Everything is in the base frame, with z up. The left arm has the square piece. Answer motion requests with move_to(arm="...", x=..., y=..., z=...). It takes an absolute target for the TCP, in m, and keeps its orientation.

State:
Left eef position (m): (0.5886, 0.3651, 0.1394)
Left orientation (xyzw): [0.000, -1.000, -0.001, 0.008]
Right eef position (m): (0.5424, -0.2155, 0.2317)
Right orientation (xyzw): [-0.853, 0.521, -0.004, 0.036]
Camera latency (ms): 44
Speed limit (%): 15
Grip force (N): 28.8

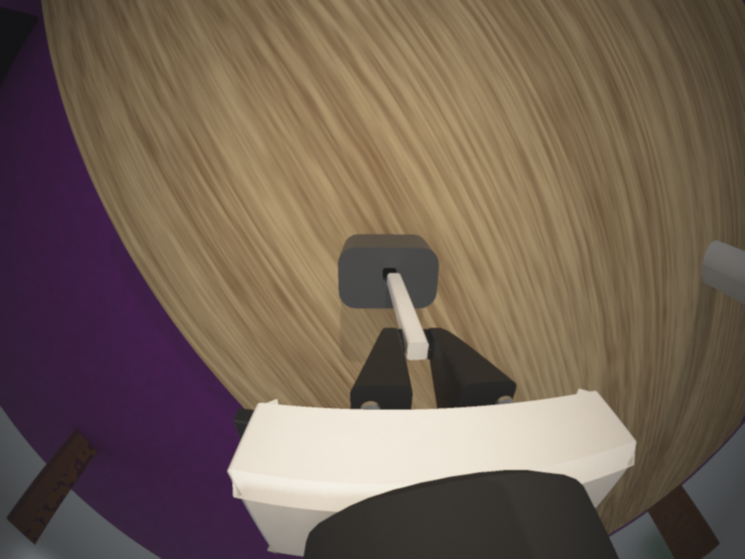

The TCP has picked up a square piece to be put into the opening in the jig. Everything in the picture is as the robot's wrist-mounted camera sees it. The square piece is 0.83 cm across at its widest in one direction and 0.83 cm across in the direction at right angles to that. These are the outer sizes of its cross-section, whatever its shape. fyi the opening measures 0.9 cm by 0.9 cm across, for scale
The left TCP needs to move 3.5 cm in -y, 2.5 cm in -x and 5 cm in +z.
move_to(arm="left", x=0.5636, y=0.3301, z=0.1894)
